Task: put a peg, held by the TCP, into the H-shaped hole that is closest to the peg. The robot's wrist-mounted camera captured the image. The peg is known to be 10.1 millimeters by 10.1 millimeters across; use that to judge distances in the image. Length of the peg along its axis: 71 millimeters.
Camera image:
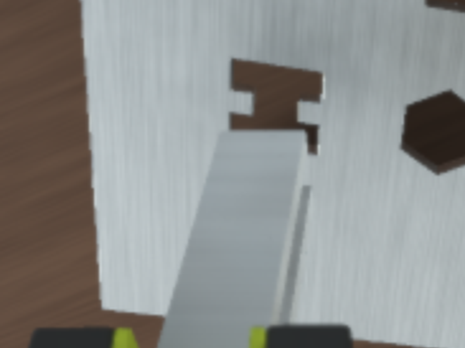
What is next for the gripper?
Roll the peg 10° clockwise, as seen from its back end. Shift the peg 0.07 cm left and 0.15 cm toward the camera. Then guide it straight in.

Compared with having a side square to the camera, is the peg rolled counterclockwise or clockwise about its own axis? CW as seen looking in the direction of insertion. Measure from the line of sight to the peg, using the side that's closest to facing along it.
Counterclockwise
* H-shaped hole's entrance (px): [275, 108]
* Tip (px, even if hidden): [268, 166]
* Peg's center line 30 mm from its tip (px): [237, 308]
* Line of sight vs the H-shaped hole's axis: 27°
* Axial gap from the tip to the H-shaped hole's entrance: 1.22 cm
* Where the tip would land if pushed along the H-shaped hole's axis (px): [278, 121]
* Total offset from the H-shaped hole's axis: 0.17 cm
